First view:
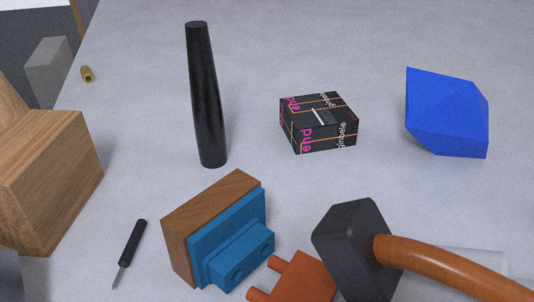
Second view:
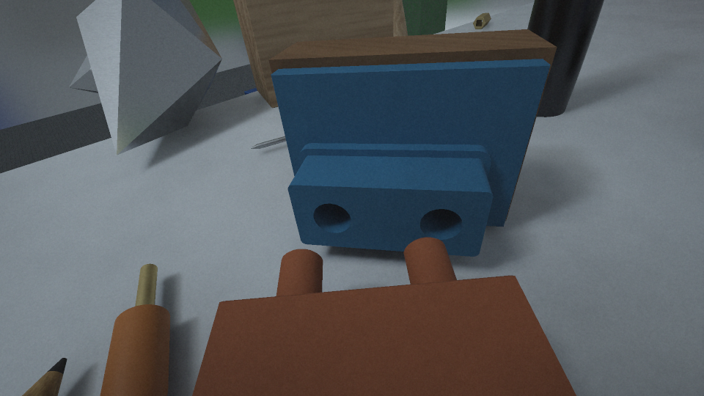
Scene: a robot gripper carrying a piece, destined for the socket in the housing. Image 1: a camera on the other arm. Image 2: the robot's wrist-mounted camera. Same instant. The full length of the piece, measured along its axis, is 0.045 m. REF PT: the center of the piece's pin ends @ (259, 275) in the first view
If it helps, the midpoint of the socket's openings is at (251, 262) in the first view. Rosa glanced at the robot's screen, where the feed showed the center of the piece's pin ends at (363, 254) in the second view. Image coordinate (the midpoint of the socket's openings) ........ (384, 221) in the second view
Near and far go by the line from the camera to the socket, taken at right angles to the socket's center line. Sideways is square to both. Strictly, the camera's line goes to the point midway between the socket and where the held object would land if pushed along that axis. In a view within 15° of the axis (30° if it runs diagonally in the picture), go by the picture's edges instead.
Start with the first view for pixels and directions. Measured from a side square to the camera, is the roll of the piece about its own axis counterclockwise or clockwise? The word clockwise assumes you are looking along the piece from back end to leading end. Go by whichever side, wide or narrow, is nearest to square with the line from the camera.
clockwise

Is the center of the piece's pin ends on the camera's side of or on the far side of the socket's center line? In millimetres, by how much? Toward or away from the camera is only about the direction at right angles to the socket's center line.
camera's side, 2 mm

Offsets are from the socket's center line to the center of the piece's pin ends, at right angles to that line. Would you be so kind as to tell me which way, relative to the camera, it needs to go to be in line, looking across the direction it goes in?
Away from the camera

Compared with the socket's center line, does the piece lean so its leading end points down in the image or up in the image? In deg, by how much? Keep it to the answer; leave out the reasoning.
down, 8°

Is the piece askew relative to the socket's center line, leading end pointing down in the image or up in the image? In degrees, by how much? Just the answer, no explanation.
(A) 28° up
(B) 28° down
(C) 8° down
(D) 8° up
C

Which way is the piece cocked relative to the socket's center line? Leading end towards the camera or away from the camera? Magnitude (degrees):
towards, 11°

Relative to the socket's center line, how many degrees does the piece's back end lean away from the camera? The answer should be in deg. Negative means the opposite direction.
+11
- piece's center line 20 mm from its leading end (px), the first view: (288, 291)
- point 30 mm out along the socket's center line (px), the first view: (287, 289)
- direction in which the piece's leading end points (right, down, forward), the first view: [-0.87, -0.36, 0.34]
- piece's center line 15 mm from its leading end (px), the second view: (369, 321)
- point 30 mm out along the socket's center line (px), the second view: (367, 341)
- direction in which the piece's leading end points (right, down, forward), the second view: [-0.05, -0.68, 0.73]
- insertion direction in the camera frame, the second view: [0.17, -0.60, 0.78]
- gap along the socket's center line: 11 mm
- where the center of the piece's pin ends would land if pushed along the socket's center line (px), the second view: (369, 220)
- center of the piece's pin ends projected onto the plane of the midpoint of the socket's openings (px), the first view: (247, 266)

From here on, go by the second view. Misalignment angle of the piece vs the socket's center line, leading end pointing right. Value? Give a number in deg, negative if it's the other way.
-13

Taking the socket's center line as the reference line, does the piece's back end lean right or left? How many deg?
right, 13°
